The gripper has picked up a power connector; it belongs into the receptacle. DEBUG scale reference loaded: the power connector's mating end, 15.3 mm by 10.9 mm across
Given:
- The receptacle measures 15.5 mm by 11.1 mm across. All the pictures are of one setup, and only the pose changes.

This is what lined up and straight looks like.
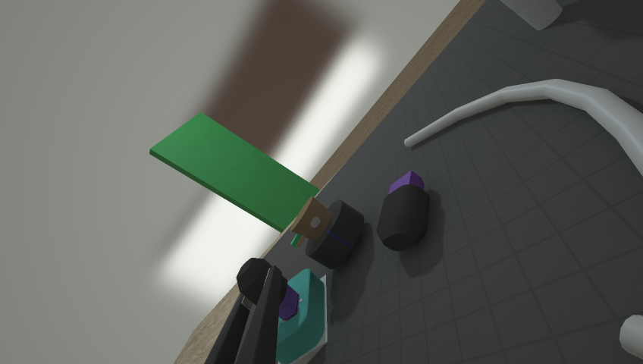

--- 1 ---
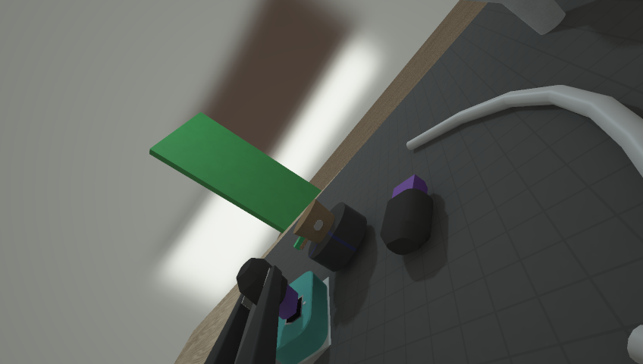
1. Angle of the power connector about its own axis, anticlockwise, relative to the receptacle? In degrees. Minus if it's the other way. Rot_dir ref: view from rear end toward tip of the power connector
0
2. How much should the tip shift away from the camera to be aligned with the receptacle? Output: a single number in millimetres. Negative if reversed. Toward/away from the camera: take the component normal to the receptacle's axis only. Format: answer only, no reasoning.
0.0
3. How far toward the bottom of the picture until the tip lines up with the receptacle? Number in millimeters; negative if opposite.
+0.1

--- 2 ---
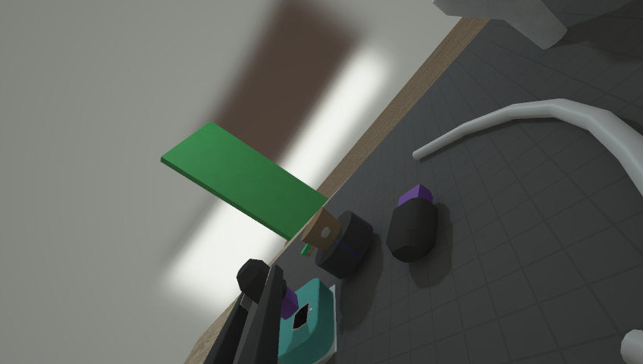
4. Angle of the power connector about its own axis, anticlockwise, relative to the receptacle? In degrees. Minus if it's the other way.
+16
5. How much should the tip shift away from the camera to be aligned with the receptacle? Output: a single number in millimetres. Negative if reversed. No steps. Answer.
+2.8

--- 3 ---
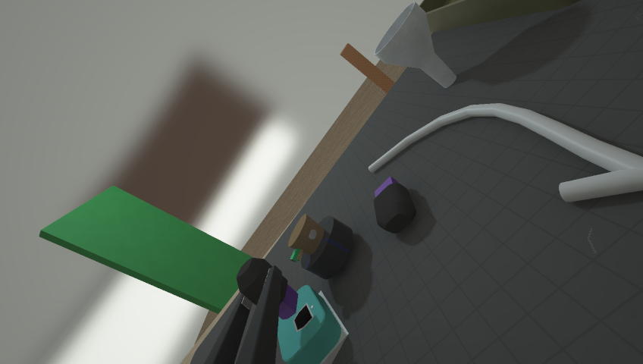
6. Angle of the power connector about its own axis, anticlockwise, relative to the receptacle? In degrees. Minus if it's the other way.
-22
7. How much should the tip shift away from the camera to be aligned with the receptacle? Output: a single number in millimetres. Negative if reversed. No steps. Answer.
+1.6
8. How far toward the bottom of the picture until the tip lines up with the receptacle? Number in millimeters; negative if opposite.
-0.3

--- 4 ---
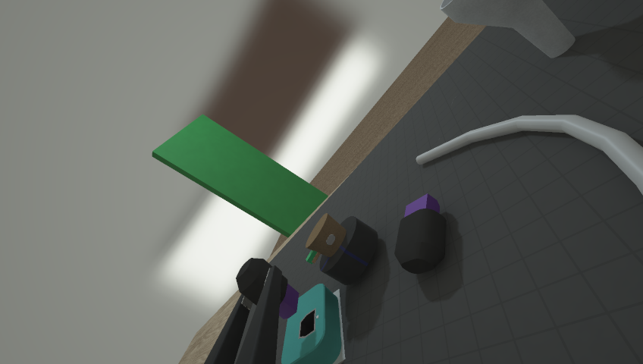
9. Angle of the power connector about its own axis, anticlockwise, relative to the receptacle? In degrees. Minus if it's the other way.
0
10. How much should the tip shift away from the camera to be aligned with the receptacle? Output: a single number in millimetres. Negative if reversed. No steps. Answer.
+1.0
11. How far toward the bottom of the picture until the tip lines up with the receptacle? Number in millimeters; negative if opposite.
+1.3

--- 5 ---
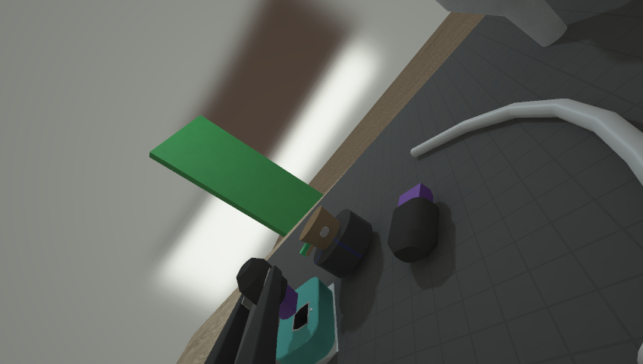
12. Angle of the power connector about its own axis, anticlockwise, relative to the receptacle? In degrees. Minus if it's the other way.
0
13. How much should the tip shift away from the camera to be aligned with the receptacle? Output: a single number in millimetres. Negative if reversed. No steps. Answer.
+0.1

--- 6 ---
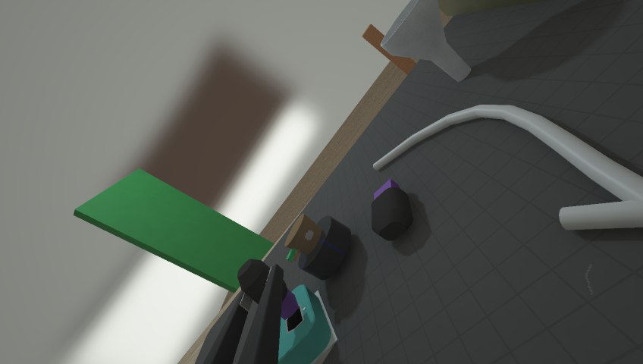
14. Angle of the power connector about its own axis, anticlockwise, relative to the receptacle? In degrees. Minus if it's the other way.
+4
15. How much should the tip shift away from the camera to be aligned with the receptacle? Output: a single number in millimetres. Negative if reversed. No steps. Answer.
+4.1
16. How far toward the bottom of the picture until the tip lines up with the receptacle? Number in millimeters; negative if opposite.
+3.2

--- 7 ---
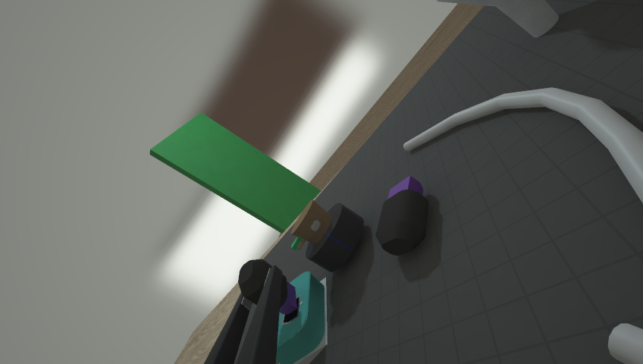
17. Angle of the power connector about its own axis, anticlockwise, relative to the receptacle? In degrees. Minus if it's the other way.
0
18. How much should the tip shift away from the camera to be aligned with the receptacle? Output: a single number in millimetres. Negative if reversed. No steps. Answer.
-4.1
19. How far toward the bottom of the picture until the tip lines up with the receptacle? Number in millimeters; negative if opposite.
+2.9
